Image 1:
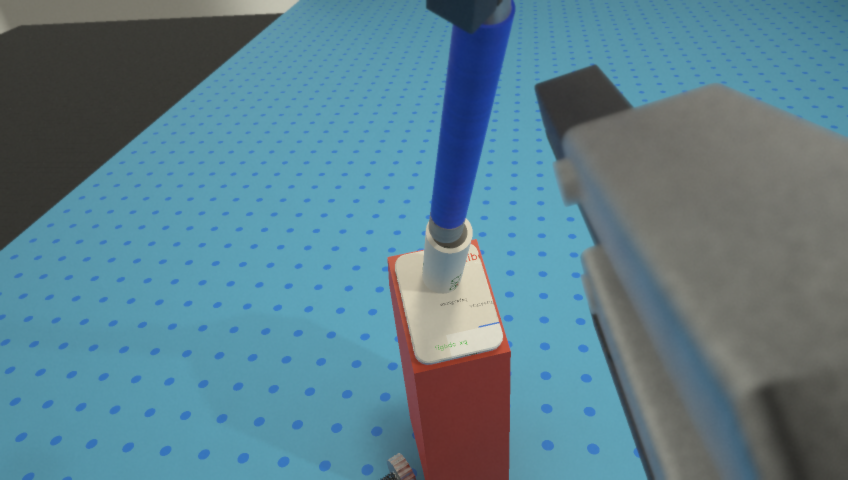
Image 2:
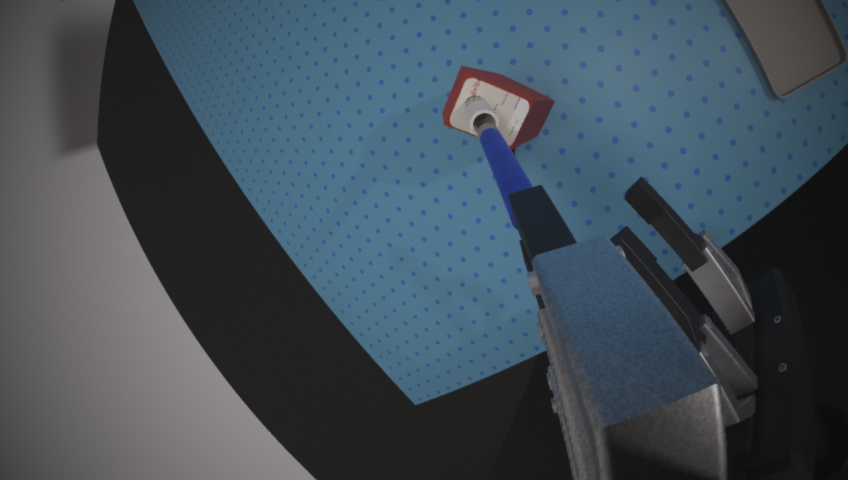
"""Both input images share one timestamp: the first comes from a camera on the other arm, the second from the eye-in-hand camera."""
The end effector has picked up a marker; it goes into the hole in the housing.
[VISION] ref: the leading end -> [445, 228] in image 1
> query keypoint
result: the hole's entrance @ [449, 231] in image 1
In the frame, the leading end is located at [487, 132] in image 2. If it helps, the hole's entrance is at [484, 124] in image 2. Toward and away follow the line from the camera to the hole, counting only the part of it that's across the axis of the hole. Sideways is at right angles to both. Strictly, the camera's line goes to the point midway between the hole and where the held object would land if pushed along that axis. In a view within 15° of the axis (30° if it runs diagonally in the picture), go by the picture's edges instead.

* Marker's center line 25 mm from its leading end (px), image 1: [451, 196]
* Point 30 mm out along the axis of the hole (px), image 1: [455, 195]
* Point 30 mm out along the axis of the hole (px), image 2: [492, 138]
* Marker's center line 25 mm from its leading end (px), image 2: [494, 145]
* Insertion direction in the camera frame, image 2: [0.00, -0.56, 0.83]
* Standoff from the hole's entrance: 8 mm
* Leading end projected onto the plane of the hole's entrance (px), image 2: [485, 129]
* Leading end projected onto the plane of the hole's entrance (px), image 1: [444, 237]
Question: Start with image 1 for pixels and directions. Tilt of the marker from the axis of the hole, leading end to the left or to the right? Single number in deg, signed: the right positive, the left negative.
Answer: -1
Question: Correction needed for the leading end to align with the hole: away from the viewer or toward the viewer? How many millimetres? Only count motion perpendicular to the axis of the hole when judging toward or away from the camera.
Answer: 3 mm away
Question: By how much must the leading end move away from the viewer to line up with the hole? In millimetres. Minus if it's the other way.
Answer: 3
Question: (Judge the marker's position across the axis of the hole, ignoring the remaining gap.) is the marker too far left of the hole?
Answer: yes
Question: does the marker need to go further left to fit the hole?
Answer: no
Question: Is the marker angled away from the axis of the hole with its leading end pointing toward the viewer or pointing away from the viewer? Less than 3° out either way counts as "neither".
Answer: neither
